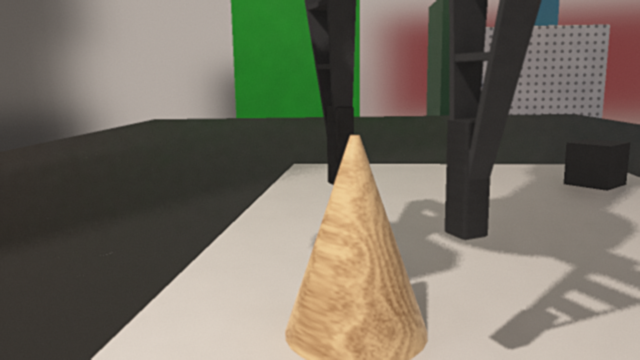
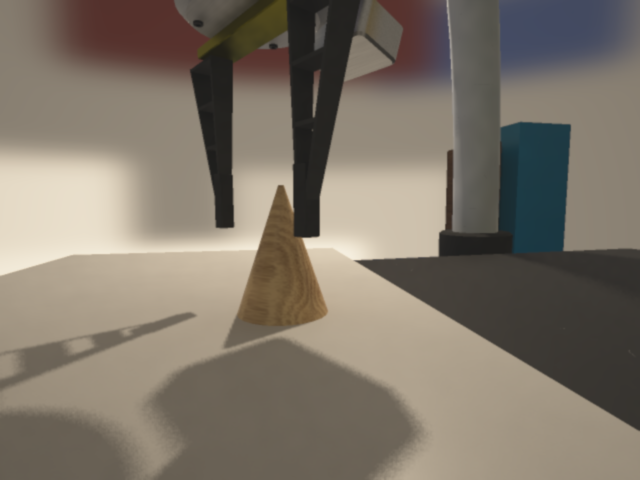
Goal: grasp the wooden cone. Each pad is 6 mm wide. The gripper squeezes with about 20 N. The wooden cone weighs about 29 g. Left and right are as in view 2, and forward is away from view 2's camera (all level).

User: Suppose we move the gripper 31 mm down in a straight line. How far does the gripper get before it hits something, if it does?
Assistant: All the way
